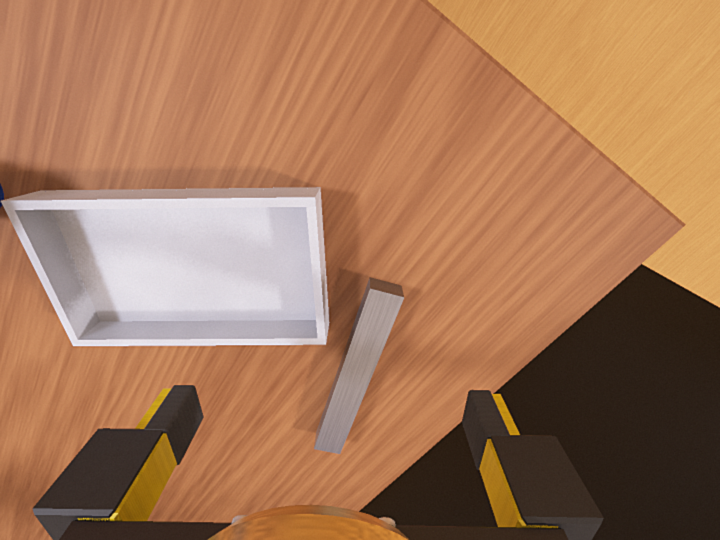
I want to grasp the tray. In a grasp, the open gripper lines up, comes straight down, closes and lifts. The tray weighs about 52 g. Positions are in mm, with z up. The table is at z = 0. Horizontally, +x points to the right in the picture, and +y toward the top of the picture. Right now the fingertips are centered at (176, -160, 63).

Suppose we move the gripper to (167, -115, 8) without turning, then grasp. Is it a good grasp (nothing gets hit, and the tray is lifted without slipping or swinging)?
Yes.

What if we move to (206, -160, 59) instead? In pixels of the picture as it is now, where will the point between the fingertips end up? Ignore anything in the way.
(407, 396)

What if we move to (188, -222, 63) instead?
(363, 497)
